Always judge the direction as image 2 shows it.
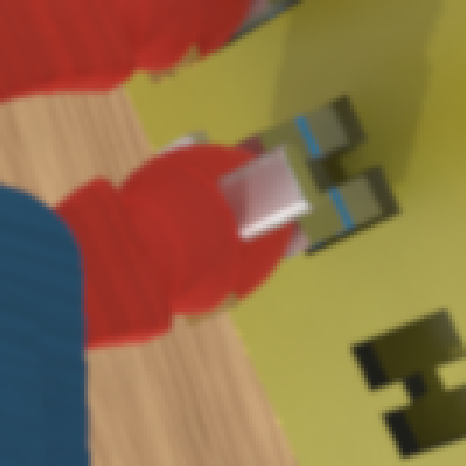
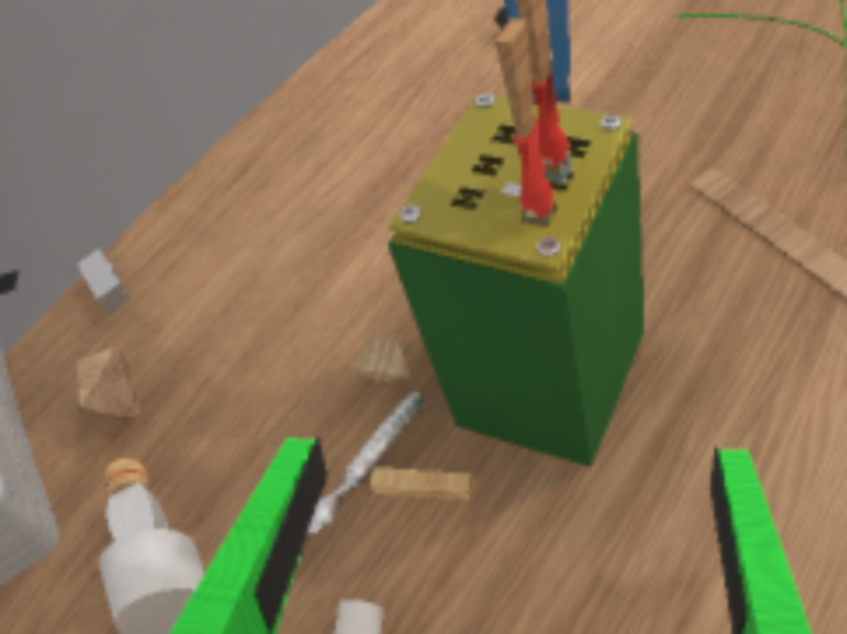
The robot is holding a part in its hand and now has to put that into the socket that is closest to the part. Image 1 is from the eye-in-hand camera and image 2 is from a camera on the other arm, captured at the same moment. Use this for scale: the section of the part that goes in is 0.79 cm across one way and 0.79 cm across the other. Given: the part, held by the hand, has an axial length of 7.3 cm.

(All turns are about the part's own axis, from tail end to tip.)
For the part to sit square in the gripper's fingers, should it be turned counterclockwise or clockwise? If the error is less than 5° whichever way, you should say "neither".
Counterclockwise

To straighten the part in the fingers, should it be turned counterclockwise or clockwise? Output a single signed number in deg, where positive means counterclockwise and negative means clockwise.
23
